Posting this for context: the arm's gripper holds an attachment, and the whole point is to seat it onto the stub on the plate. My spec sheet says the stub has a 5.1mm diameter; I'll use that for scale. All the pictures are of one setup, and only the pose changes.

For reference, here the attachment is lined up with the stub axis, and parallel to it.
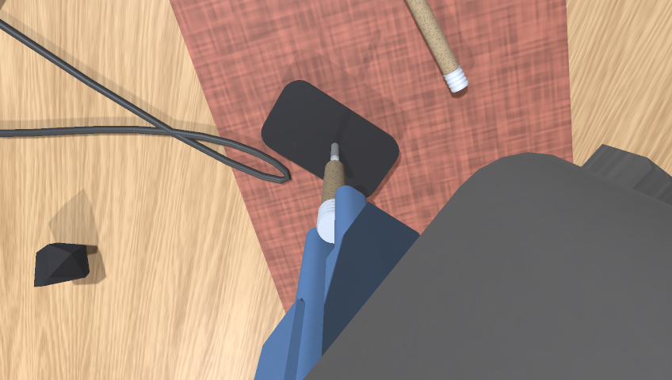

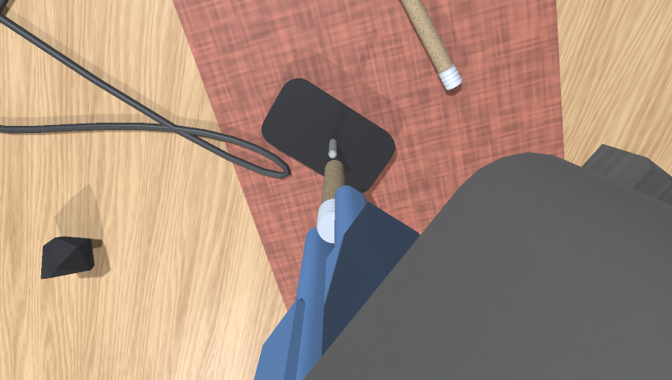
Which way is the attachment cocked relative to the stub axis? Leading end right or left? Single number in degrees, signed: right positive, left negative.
0

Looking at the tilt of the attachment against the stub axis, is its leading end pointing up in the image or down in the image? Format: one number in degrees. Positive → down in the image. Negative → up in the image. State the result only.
0

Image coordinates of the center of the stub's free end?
(332, 154)

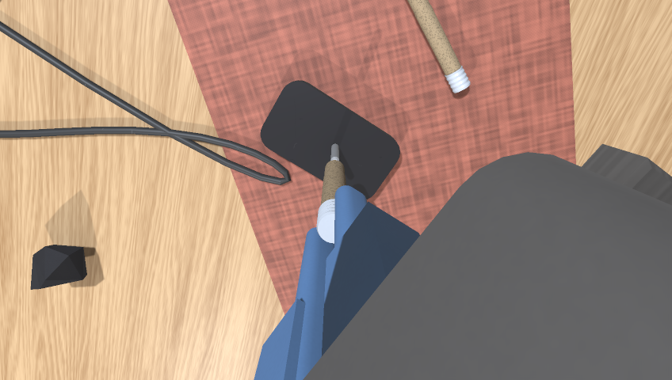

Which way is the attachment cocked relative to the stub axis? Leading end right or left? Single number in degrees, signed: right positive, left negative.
0

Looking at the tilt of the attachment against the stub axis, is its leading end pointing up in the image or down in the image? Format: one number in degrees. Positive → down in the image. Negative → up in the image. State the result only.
0

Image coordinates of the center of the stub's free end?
(335, 161)

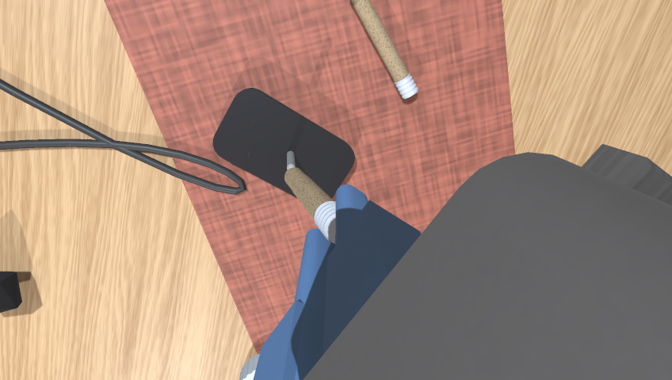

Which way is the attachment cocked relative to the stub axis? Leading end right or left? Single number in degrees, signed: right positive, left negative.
-12

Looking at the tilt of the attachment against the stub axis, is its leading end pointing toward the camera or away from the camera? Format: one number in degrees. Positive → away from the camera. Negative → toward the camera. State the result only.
1

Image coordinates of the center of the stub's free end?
(291, 168)
